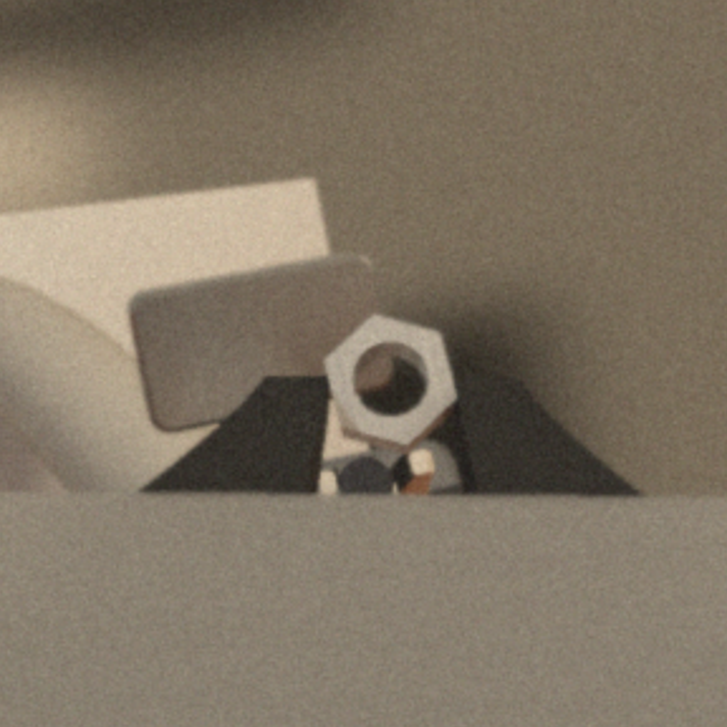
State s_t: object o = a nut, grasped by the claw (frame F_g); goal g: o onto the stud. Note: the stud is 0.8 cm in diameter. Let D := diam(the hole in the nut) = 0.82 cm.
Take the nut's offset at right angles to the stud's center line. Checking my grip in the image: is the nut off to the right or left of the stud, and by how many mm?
Right, 3 mm

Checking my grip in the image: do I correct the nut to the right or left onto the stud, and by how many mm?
Left, 3 mm

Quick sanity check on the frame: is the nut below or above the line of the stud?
Above

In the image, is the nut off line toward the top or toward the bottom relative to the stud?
Toward the top

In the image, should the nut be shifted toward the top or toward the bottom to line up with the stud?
Toward the bottom
